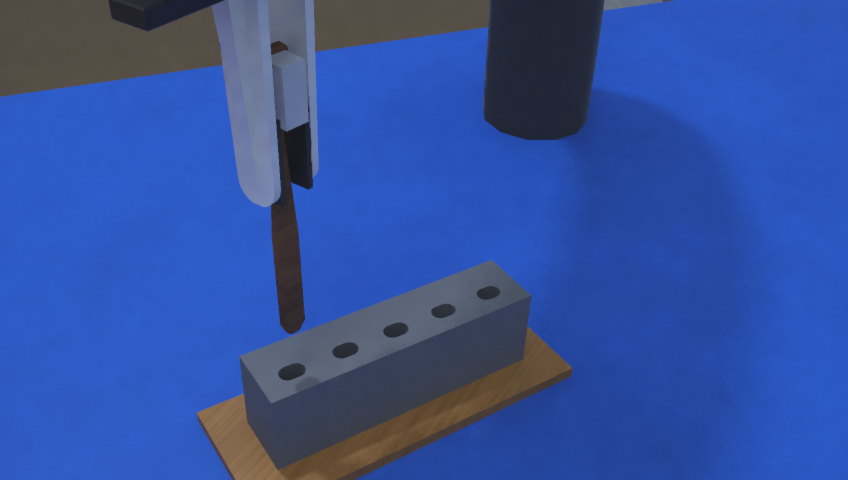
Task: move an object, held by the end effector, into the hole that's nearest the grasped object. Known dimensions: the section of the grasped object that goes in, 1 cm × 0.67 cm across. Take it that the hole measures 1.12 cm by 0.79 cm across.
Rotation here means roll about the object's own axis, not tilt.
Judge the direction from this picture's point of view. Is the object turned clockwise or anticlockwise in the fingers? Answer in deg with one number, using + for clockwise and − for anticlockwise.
8
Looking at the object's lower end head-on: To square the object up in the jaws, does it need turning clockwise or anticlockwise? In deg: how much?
8 degrees clockwise
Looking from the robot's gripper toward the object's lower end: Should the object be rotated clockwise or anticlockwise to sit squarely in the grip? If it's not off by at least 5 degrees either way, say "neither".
Anticlockwise
